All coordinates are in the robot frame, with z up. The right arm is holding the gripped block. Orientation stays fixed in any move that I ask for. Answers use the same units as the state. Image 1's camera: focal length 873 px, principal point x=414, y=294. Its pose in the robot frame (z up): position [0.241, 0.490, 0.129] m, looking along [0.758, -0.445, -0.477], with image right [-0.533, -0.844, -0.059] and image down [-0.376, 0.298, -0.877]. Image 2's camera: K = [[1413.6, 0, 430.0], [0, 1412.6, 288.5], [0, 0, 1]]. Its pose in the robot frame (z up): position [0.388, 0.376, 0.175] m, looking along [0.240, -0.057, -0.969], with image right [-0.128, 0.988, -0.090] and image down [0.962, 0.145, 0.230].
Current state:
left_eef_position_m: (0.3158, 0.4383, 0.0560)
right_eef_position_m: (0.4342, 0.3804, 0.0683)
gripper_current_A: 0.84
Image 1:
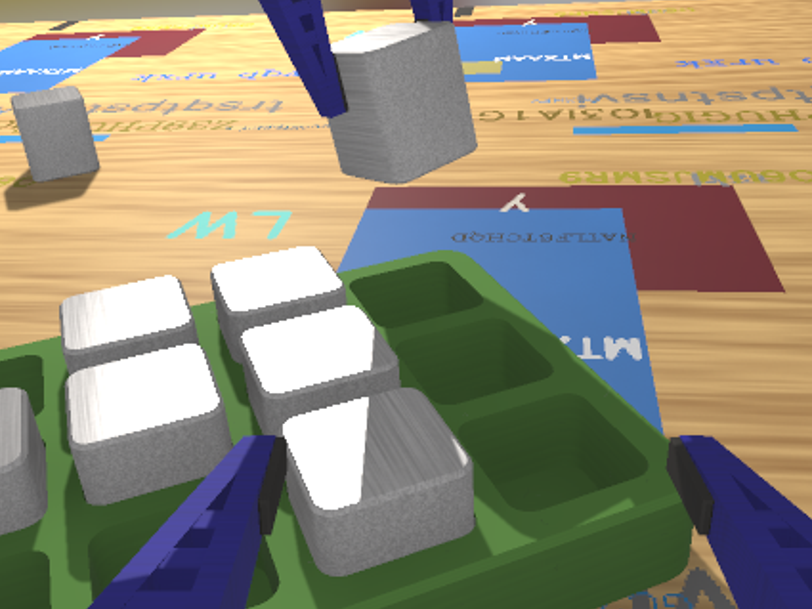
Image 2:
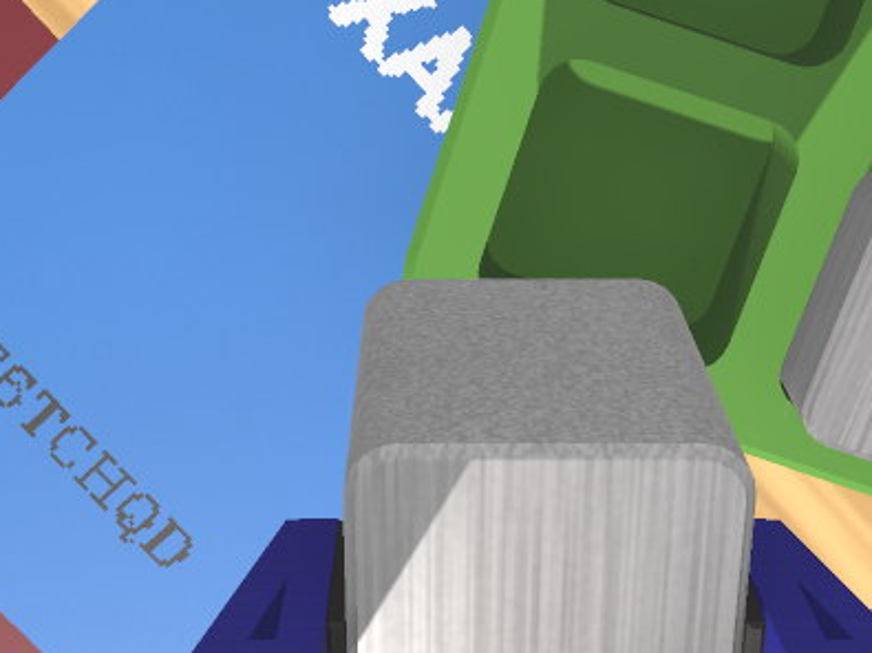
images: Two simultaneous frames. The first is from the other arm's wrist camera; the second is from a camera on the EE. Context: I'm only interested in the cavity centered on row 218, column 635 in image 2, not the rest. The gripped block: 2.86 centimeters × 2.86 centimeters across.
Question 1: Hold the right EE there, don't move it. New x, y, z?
(0.4342, 0.3804, 0.0683)
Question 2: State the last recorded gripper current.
0.84 A
